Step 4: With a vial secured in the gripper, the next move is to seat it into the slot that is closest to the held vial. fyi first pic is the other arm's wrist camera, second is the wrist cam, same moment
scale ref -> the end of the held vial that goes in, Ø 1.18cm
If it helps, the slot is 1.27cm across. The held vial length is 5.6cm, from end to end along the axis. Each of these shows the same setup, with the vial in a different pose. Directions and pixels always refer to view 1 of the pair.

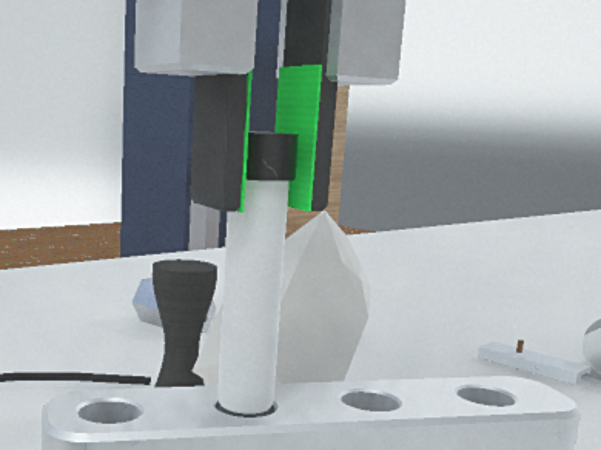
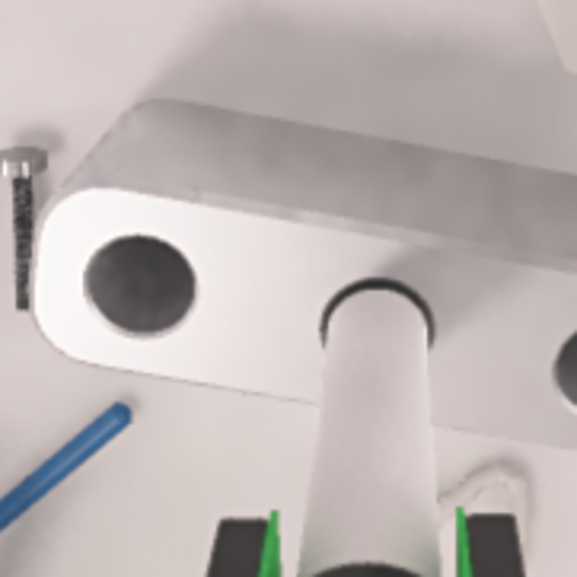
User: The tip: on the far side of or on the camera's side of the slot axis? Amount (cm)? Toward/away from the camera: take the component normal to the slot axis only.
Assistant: 0.0 cm
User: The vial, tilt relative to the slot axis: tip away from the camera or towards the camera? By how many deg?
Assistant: 0 deg
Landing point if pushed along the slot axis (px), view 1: [245, 404]

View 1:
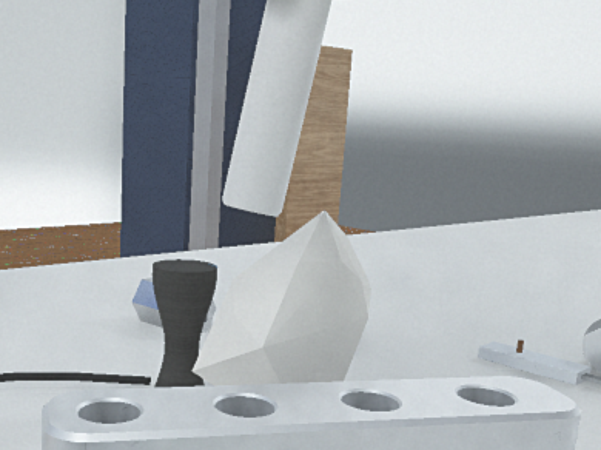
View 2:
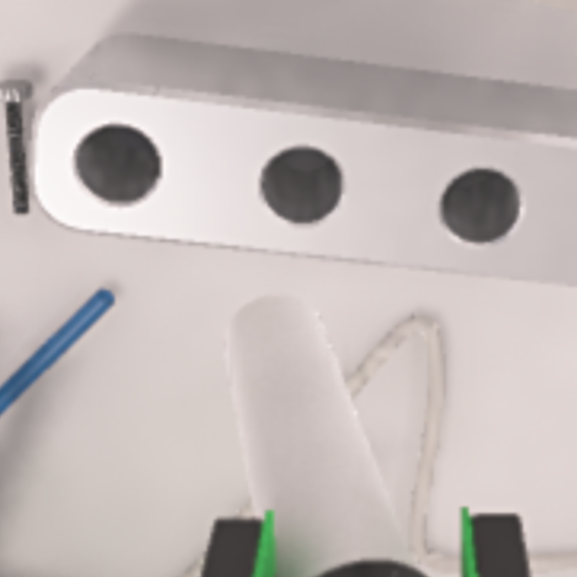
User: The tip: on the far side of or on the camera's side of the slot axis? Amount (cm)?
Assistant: 0.4 cm to the camera's side
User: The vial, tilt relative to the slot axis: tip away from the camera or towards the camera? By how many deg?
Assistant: 4 deg towards
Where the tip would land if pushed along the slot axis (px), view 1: [238, 410]
